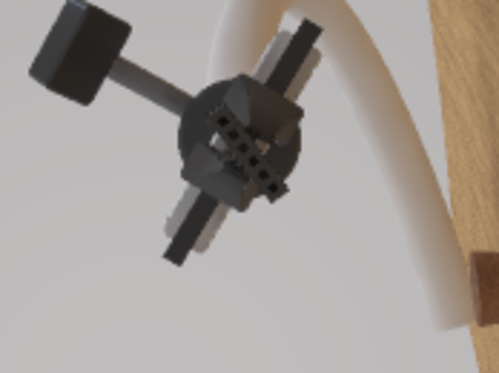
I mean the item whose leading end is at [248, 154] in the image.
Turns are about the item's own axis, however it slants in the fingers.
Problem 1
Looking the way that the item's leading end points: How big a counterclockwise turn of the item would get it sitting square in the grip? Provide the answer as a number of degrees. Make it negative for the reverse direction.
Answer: -23
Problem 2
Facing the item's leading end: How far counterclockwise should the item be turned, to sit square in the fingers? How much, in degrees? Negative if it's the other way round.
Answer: 23
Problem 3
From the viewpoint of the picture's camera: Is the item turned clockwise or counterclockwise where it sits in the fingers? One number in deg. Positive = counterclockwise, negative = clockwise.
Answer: -23
